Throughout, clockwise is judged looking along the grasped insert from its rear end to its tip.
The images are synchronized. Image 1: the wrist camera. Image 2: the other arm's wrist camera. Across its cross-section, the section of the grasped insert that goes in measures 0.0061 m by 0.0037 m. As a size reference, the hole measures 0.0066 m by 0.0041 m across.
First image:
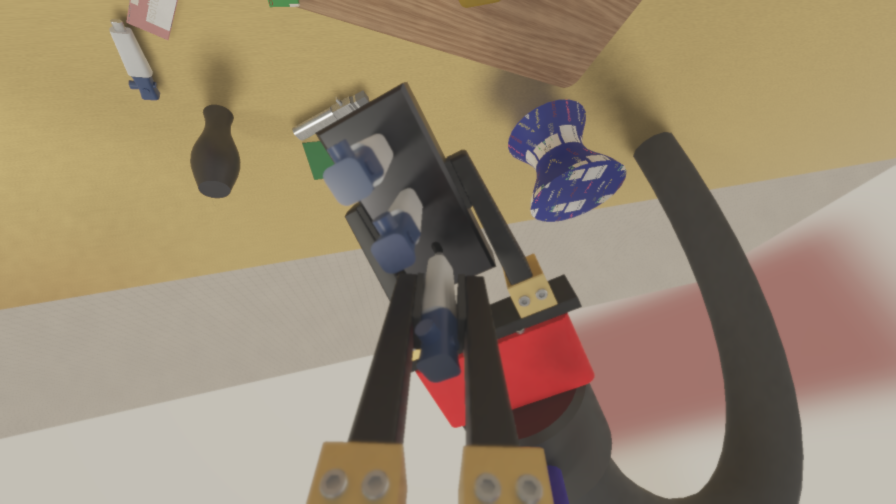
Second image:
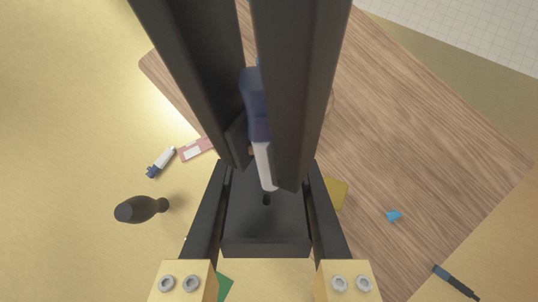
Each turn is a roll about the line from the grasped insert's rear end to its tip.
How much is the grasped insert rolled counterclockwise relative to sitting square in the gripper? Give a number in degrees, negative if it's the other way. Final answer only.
29.6
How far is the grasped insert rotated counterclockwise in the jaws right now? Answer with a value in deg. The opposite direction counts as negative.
29.6
